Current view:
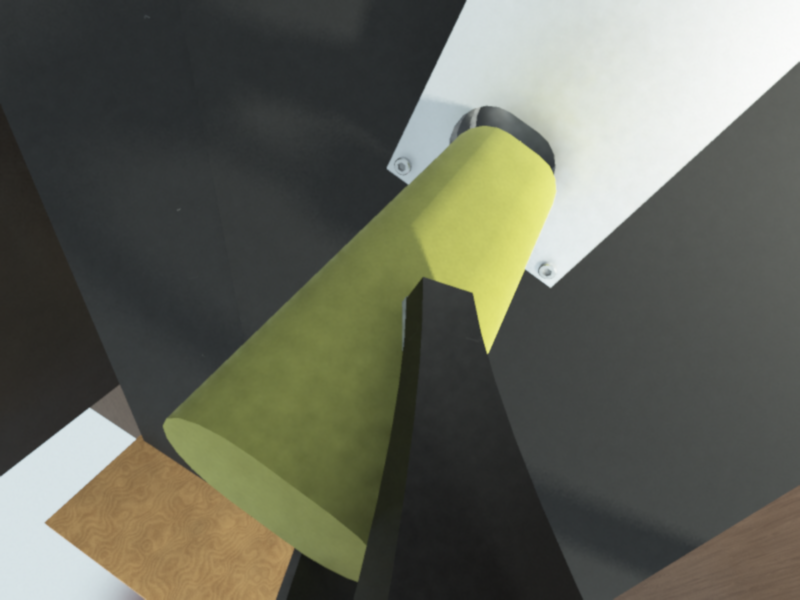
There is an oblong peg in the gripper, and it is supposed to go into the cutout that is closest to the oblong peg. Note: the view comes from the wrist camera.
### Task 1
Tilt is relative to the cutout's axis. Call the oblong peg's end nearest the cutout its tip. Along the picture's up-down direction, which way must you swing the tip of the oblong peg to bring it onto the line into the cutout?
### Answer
Downward
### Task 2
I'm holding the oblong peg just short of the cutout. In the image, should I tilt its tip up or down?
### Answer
Down
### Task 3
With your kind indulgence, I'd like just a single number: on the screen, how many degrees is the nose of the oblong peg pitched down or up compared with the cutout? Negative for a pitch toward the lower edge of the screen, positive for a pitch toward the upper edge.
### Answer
+3°
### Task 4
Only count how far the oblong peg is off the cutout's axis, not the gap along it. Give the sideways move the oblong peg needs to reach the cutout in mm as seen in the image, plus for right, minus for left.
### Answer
-2.9 mm
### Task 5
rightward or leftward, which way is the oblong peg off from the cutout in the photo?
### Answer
rightward
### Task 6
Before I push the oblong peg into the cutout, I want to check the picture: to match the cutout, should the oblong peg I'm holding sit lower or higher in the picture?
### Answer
higher
